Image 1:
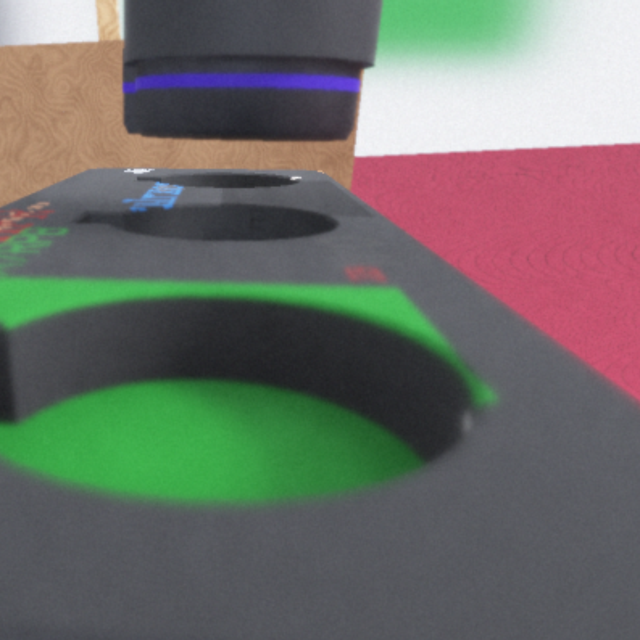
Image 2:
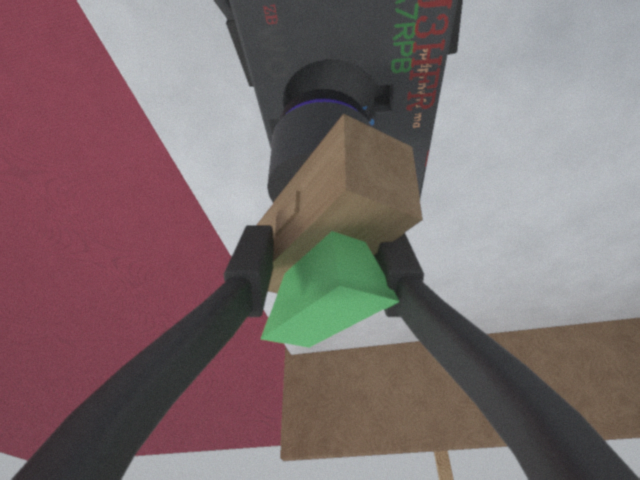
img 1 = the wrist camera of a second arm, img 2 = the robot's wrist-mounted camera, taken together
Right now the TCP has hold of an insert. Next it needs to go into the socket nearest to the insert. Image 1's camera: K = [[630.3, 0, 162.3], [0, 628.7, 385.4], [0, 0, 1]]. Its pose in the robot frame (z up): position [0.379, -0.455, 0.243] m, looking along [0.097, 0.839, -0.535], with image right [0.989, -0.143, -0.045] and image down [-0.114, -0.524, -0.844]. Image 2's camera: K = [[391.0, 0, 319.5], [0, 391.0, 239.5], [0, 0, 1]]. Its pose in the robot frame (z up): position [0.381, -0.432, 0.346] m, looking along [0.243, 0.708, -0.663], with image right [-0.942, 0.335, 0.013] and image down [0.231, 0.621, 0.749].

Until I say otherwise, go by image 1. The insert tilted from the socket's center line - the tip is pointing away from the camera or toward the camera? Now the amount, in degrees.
1 degree toward
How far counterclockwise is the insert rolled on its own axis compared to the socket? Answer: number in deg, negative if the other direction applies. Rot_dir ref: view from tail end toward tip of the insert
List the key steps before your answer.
Across its tip, its midline runs from (155, 134) to (351, 141)
Matched to the socket, that would run from (126, 135) to (362, 139)
So it's rolled about 36° clockwise
So: -36
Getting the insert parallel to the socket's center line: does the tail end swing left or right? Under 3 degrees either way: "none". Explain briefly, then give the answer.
Tip at (242, 137)
10 mm back along its center line: (247, 62)
If it were straight, that would be at (246, 62)
The difference has a component of 0.8 px right
At about 7.07 px/mm, that's 0.8 / 7.07 = 0.1 mm
Its tail end leans asin(0.1 / 10) = 1° that way, so its tip points left
So: none
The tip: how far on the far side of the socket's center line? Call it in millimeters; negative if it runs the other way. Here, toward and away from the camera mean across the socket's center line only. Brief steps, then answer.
Image 1: tip at (242, 137), socket at (221, 219)
Image 2: tip at (323, 124), socket at (331, 103)
Let g be the gap along the axis, d the offset away from image 1's camera, and s the offset to the right in image 1
s ≈ 2.7 mm
In image 1 it looks 11.8 mm out along the axis: 0.99 g + 0.16 d = 11.8
In image 2 it looks 7.1 mm out along the axis: 0.62 g + 0.79 d + 0.04 s = 7.1
Solving: g = 12.0 mm, d = -0.6 mm
So: -0.6
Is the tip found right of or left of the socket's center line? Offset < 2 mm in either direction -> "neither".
Right
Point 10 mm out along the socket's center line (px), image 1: (223, 151)
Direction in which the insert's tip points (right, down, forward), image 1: [-0.01, 0.92, 0.39]
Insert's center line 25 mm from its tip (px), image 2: (323, 179)
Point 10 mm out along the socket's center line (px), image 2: (331, 121)
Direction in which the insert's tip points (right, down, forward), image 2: [0.01, -0.85, 0.53]
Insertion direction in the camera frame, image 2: [0.00, -0.84, 0.54]
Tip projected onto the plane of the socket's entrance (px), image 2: (323, 102)
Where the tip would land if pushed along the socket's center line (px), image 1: (238, 220)
